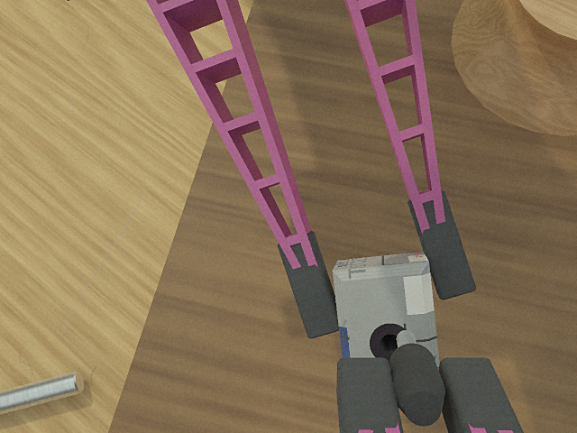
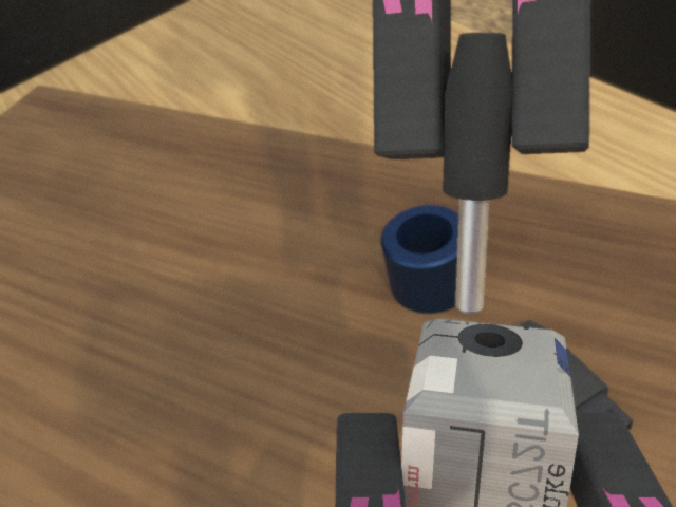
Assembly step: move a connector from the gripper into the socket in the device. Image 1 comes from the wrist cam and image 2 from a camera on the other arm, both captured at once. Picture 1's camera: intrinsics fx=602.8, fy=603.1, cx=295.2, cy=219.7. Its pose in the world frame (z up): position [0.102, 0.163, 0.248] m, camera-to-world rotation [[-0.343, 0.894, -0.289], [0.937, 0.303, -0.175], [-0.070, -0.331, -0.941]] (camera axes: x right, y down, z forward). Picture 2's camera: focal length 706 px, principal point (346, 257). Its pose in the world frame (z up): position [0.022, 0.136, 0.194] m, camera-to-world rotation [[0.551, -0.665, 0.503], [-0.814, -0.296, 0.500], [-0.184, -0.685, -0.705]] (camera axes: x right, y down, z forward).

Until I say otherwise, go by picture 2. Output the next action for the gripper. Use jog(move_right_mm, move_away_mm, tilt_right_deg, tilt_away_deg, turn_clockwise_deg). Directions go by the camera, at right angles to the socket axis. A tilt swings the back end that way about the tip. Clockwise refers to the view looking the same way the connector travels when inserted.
jog(3.4, 2.8, 2, -1, 0)
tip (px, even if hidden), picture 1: (405, 338)
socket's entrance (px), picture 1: (390, 343)
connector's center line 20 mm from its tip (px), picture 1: (413, 369)
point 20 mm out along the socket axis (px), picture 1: (392, 372)
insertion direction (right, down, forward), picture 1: [0.14, -0.08, 0.99]
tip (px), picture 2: (469, 309)
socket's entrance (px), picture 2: (489, 339)
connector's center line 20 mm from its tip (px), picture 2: (475, 176)
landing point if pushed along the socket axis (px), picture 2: (466, 346)
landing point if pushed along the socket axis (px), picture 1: (404, 330)
